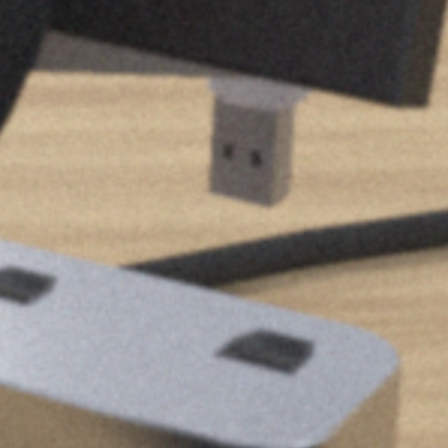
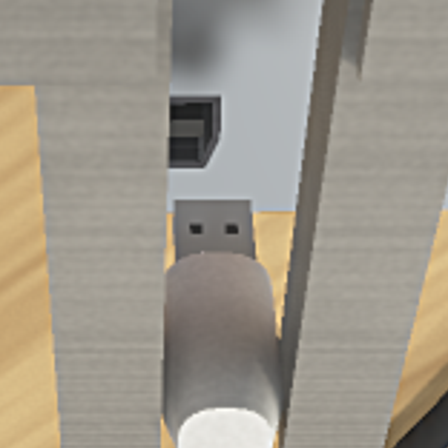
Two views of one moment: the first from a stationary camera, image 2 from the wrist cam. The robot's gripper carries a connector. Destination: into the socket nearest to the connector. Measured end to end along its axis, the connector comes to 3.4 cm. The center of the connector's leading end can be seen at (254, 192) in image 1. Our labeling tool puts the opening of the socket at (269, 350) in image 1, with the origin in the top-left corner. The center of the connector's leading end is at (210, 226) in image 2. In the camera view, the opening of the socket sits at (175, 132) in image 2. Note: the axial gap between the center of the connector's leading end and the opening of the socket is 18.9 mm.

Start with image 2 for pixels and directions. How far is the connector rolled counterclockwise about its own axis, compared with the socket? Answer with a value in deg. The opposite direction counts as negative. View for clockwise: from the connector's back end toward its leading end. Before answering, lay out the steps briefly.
Across its leading end, its midline runs from (172, 226) to (249, 226)
Matched to the socket, that would run from (172, 226) to (249, 226)
So it's rolled about 0°
Final answer: 0
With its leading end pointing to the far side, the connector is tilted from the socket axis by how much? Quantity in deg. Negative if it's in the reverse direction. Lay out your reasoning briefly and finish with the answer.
Leading end at (210, 226)
30 mm back along its center line: (222, 412)
If it were straight, that would be at (231, 412)
The difference has a component of 0.1 px to the near side
At about 8.29 px/mm, that's 0.1 / 8.29 = 0.0 mm
Its back end leans asin(0.0 / 30) = 0° that way
Final answer: 0
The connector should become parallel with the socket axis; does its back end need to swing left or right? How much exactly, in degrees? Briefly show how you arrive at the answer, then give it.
Leading end at (210, 226)
30 mm back along its center line: (222, 412)
If it were straight, that would be at (231, 412)
The difference has a component of 8.9 px left
At about 11.04 px/mm, that's 8.9 / 11.04 = 0.8 mm
Its back end leans asin(0.8 / 30) = 2° that way, so its leading end points right
Final answer: right, 2 deg
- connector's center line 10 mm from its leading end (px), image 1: (259, 109)
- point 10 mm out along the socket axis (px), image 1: (272, 270)
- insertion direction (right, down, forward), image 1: [-0.02, 0.95, 0.31]
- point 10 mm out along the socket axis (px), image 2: (179, 179)
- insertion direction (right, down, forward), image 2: [-0.03, -0.63, 0.78]
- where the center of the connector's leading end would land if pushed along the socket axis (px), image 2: (200, 133)
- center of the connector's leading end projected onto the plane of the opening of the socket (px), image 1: (249, 343)
